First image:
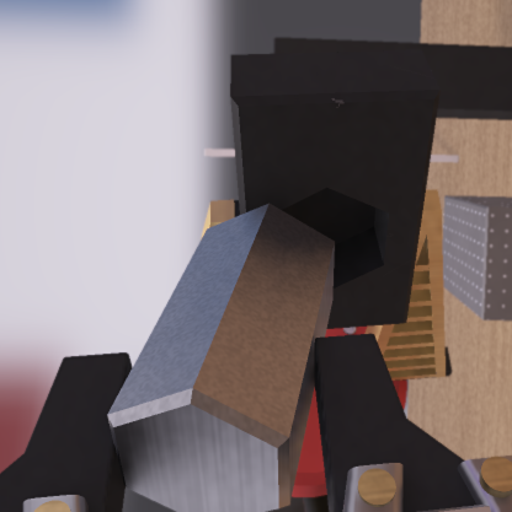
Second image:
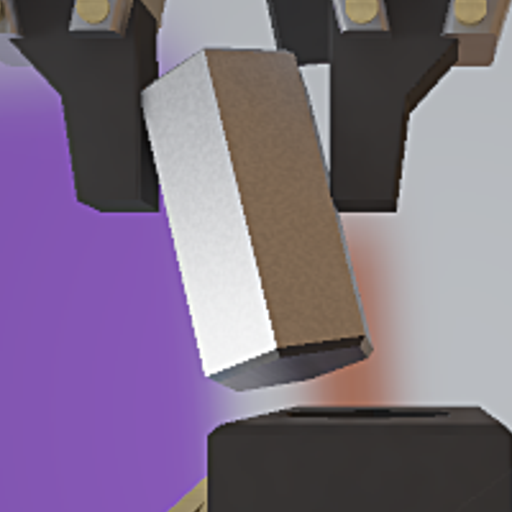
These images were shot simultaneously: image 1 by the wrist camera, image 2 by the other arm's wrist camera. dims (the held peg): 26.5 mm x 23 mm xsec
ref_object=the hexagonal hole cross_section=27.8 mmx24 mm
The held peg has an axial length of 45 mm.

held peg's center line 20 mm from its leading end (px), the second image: (264, 241)
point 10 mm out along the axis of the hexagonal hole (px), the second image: (366, 344)
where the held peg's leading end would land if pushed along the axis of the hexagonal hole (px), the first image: (270, 238)
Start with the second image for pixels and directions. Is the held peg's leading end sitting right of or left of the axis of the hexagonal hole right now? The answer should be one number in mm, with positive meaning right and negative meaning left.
-10
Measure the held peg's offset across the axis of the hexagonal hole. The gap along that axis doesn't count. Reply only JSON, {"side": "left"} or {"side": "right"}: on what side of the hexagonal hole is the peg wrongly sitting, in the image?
{"side": "left"}
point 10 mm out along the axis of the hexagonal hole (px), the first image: (331, 280)
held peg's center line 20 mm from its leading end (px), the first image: (245, 335)
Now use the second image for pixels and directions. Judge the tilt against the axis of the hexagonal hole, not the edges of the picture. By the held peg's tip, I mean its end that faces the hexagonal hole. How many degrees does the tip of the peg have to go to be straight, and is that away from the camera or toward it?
9°, away from the camera
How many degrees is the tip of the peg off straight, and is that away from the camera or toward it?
9°, toward the camera
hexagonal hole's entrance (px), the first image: (325, 243)
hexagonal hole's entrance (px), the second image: (366, 413)
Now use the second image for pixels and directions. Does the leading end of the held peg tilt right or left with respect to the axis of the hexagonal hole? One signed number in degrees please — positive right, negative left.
13
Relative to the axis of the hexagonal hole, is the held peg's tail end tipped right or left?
left
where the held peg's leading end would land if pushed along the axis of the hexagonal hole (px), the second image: (296, 413)
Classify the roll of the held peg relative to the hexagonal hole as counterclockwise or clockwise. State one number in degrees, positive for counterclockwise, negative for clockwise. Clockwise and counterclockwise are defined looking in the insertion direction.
0
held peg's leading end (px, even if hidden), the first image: (272, 261)
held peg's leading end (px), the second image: (296, 370)
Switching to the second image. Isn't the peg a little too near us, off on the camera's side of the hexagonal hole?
No
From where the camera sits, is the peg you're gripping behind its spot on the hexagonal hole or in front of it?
Behind
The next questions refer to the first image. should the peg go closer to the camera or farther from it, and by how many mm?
farther from the camera, 3 mm
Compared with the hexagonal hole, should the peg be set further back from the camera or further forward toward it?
Further back
